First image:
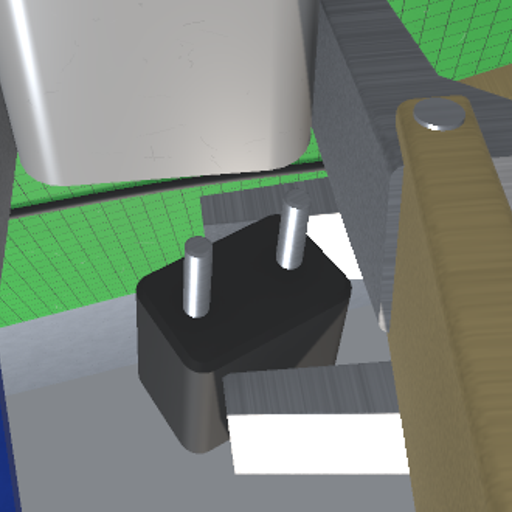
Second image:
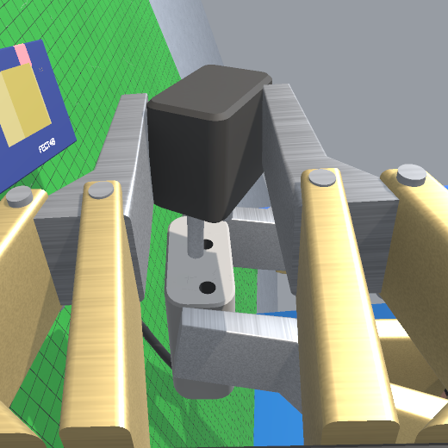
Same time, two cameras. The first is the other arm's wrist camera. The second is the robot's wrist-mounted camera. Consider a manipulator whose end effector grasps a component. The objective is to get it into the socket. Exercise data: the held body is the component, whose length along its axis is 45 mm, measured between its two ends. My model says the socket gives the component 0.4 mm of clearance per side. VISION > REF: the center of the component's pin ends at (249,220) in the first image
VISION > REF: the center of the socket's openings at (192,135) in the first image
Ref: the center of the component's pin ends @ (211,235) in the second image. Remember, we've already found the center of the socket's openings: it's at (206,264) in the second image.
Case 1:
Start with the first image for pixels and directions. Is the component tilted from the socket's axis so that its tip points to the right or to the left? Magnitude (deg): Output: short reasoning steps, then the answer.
Tip at (249,220)
30 mm back along its center line: (238,329)
If it were straight, that would be at (249,323)
The difference has a component of 10.7 px to the left
At about 5.7 px/mm, that's 10.7 / 5.7 = 1.9 mm
Its back end leans asin(1.9 / 30) = 4° that way, so its tip points to the right
Answer: 4 degrees right

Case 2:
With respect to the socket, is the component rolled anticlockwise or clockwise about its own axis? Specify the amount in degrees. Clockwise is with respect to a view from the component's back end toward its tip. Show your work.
Across its tip, its midline runs from (187,250) to (308,191)
Matched to the socket, that would run from (175,222) to (324,218)
So it's rolled about 28° clockwise
Answer: 28 degrees clockwise

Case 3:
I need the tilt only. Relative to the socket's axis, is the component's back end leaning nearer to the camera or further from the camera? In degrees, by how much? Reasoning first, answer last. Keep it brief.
Tip at (249,220)
30 mm back along its center line: (238,329)
If it were straight, that would be at (249,323)
The difference has a component of 6.3 px nearer to the camera
At about 5.03 px/mm, that's 6.3 / 5.03 = 1.3 mm
Its back end leans asin(1.3 / 30) = 2° that way, so its tip points further from the camera
Answer: 2 degrees nearer

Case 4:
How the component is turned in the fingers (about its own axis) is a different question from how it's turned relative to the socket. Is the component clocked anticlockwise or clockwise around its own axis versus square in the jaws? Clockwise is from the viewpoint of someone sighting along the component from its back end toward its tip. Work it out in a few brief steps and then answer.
Across its tip, its midline runs from (187,250) to (308,191)
Square in the fingers, that would run from (175,222) to (324,217)
So it's rolled about 28° clockwise
Answer: clockwise

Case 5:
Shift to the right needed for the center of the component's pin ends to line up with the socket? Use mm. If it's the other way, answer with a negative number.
-8.1

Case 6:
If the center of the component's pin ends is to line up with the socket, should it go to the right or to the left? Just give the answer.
left

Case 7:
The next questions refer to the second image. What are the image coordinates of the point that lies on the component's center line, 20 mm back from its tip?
(211,174)

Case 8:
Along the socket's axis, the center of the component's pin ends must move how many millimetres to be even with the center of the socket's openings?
19.0 mm

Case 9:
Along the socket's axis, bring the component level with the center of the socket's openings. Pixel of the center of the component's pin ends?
(212,283)

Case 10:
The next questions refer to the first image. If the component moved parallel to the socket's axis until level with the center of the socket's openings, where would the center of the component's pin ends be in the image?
(249,139)

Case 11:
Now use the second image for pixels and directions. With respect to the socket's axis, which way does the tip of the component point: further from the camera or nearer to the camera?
nearer

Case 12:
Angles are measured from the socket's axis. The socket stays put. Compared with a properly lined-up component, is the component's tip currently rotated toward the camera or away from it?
The tip is rotated 4° toward the camera.
